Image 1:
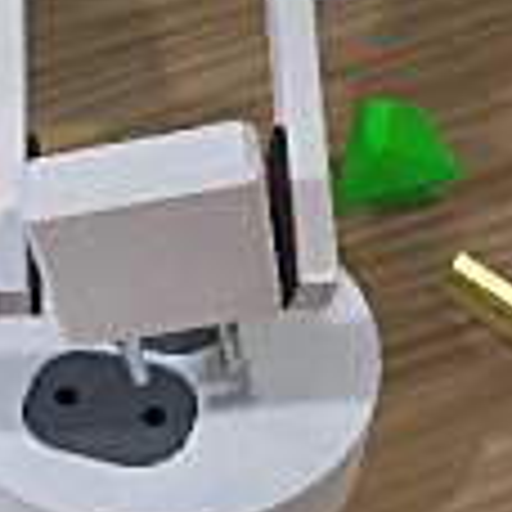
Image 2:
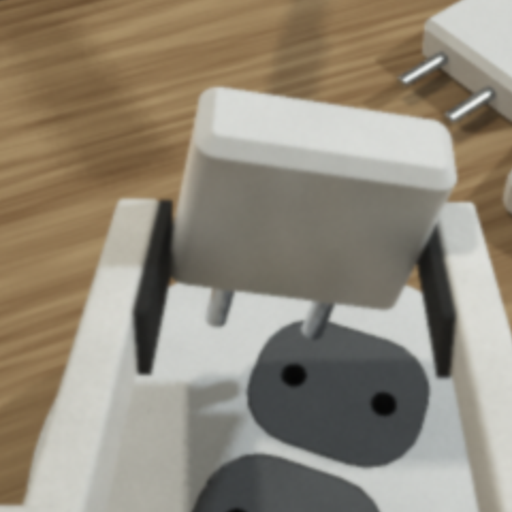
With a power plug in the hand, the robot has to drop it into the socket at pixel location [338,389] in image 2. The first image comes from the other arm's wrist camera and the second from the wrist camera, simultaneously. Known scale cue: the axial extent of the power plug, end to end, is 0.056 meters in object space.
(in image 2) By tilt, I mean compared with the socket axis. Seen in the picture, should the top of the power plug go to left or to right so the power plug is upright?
left
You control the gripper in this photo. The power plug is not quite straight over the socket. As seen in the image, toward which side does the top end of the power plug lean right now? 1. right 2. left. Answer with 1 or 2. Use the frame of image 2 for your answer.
1
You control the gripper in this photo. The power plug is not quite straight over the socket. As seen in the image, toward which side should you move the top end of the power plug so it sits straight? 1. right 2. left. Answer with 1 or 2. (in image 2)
2
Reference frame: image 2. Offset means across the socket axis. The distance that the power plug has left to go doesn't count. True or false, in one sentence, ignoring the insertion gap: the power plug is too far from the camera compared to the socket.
True, it is too far from the camera.
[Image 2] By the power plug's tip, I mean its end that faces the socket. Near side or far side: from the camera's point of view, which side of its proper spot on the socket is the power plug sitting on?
Far side
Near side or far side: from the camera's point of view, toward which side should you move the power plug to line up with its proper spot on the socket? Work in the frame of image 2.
Near side
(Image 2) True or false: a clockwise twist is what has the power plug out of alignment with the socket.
False
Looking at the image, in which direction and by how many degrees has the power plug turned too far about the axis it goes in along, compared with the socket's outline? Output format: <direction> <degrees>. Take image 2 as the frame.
counterclockwise 19
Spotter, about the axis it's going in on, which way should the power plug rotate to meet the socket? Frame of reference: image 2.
Clockwise
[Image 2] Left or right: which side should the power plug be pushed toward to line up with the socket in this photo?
right
